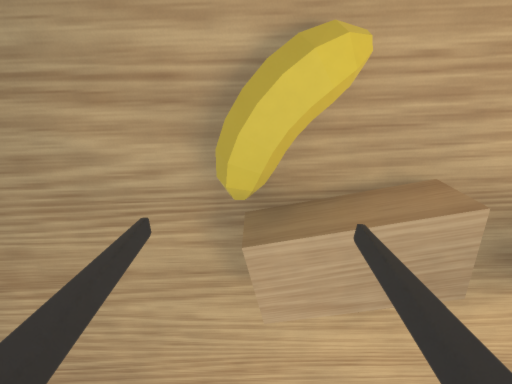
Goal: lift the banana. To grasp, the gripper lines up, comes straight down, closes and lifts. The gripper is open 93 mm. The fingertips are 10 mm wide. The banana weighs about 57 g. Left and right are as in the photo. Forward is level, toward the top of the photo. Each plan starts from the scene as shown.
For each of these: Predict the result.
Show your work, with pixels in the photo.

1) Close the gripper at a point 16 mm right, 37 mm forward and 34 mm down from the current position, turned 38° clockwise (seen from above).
Open fingertips: (210, 62) and (343, 183)
Their height above the table: 10 mm
Way in: clear.
The fingers overlap it by 20 mm from their tips.
Width at the pads: 34 mm
Once gripped, the pads press on it head-on.
Weight: about 57 g
Center of mass: (276, 117), 3 mm horizontally from the middle of where it's gripped
The pads can hold that.
Answer: It's held firmly, and lifts cleanly.

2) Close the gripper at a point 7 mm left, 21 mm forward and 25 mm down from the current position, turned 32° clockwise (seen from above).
Open fingertips: (154, 112) and (310, 209)
Their height above the table: 19 mm
Way in: a finger hits the block at (316, 236).
Answer: A finger hits the block on the way in.

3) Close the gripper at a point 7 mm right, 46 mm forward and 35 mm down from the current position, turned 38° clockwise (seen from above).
Open fingertips: (189, 39) and (330, 167)
Their height above the table: 9 mm
Way in: clear.
The fingers overlap it by 21 mm from their tips.
Width at the pads: 34 mm
Once gripped, the pads press on it head-on.
Weight: about 57 g
Center of mass: (276, 117), 3 mm horizontally from the middle of where it's gripped
The pads can hold that.
Answer: It's held firmly, and lifts cleanly.

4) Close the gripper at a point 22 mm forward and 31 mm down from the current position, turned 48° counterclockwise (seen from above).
Open fingertips: (200, 214) and (321, 92)
Their height above the table: 13 mm
Way in: a finger hits the banana at (324, 86).
Answer: A finger hits the banana on the way in.

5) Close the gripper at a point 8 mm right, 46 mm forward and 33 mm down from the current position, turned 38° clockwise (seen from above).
Open fingertips: (191, 40) and (333, 170)
Their height above the table: 11 mm
Way in: clear.
The fingers overlap it by 18 mm from their tips.
Width at the pads: 34 mm
Once gripped, the pads press on it head-on.
Weight: about 57 g
Center of mass: (276, 117), 3 mm horizontally from the middle of where it's gripped
The pads can hold that.
Answer: It's held firmly, and lifts cleanly.
